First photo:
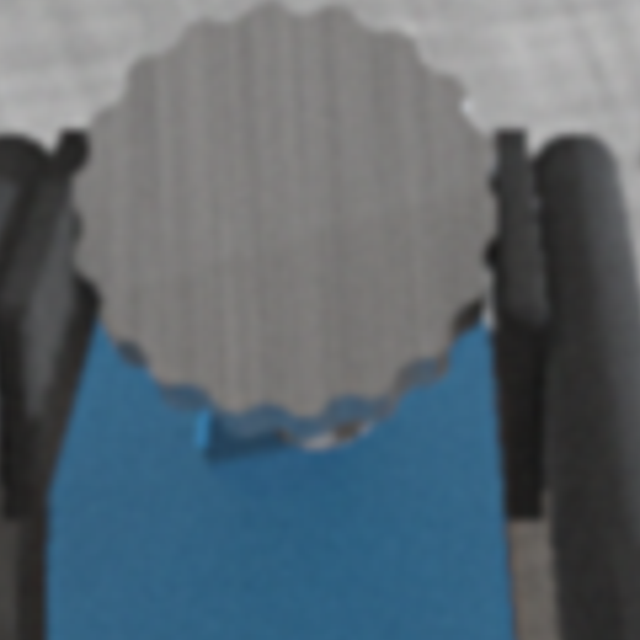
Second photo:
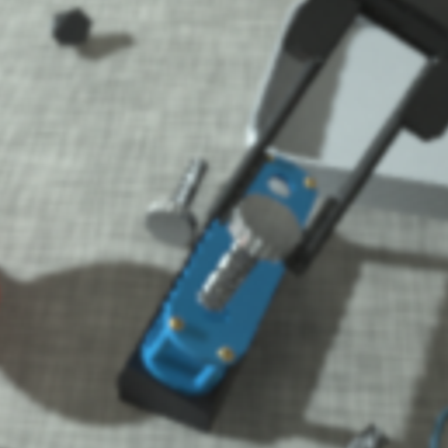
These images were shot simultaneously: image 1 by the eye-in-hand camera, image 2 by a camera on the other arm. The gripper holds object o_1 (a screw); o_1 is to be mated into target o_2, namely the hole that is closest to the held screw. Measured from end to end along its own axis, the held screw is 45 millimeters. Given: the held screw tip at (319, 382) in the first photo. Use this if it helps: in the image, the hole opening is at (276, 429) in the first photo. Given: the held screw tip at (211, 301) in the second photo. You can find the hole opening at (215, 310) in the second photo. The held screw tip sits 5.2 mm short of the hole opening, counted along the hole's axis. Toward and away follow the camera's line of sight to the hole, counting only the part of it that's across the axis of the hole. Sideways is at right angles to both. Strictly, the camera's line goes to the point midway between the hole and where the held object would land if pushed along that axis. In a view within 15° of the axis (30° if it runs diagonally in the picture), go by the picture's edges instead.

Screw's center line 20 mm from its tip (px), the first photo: (306, 313)
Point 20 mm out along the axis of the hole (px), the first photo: (261, 305)
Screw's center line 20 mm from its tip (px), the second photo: (236, 266)
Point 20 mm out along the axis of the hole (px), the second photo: (235, 284)
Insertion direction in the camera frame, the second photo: [-0.30, 0.54, 0.78]
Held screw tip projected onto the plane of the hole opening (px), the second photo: (206, 307)
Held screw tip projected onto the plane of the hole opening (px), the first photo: (321, 413)
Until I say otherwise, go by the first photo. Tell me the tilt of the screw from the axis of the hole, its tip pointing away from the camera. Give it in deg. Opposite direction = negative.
12
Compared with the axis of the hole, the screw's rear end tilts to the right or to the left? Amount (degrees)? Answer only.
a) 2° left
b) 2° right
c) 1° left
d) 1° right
a
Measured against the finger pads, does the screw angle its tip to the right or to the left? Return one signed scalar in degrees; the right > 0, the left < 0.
0
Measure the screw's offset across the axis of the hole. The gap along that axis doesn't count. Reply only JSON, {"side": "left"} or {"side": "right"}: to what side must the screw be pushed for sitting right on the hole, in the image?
{"side": "left"}
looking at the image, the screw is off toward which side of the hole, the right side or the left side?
the right side
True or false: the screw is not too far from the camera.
False
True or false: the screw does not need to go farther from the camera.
True
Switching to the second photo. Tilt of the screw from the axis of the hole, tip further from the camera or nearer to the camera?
Nearer
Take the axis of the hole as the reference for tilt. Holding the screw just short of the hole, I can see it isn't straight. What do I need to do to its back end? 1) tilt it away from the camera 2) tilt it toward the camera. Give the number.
2
